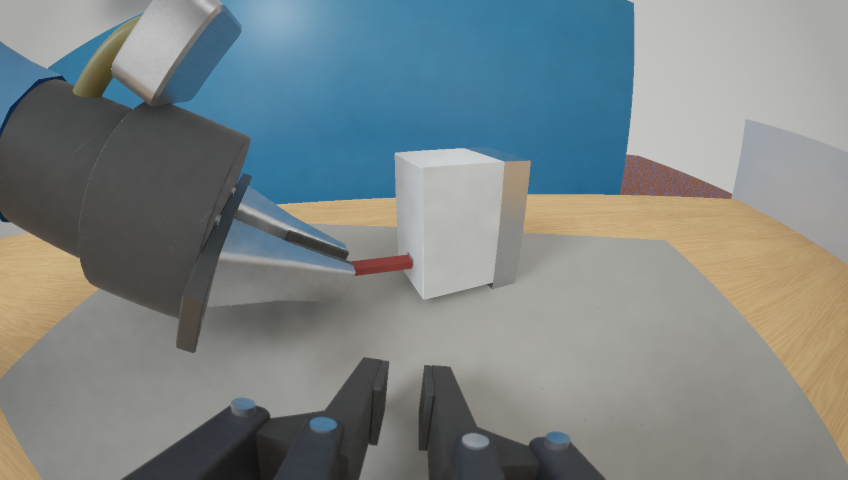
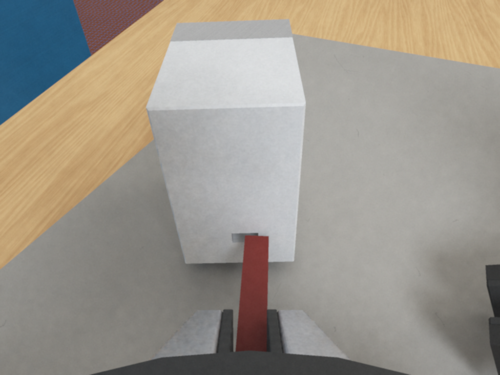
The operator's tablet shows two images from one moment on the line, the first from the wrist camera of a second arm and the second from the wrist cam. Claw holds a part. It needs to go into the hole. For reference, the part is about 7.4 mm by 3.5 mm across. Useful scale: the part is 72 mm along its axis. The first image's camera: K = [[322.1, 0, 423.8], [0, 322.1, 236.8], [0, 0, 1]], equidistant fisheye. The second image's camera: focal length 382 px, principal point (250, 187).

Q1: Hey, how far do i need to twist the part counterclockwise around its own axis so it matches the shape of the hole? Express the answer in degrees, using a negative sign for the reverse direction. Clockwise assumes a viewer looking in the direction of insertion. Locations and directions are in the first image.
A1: 2

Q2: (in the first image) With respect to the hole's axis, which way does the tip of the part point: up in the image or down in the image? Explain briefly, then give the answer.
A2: Tip at (410, 261)
20 mm back along its center line: (368, 266)
If it were straight, that would be at (368, 269)
The difference has a component of 2.6 px up in the image
At about 2.2 px/mm, that's 2.6 / 2.2 = 1.2 mm
Its back end leans asin(1.2 / 20) = 3° that way, so its tip points down in the image
Answer: down

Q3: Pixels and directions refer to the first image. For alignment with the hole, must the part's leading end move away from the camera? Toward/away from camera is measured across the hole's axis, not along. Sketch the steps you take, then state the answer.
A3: The first image: tip at (410, 261), hole at (410, 258)
The second image: tip at (256, 239), hole at (245, 237)
Let g be the gap along the axis, d the offset away from the first image's camera, and s the offset downward in the first image
s ≈ 1.2 mm
In the first image it looks 0.3 mm out along the axis: 0.96 g + 0.29 d = 0.3
In the second image it looks 3.7 mm across the axis (right is positive): -0.84 d + 0.55 s = 3.7
Solving: g = 1.4 mm, d = -3.6 mm
Answer: yes
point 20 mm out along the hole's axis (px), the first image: (370, 266)
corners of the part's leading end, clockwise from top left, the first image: (408, 254), (412, 262), (412, 268), (407, 260)
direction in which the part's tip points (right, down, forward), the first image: [0.95, -0.10, 0.31]
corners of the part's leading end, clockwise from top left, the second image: (245, 235), (268, 236), (268, 243), (245, 242)
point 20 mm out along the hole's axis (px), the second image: (244, 294)
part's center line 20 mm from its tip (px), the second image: (254, 295)
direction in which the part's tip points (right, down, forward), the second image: [0.05, -0.66, 0.75]
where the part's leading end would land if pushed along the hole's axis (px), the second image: (256, 235)
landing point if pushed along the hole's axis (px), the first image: (413, 260)

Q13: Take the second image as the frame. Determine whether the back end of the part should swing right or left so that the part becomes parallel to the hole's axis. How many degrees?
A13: right, 3°

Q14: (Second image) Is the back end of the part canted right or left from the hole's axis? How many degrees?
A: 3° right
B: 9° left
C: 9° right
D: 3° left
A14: D

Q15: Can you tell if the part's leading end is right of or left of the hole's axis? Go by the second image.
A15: right
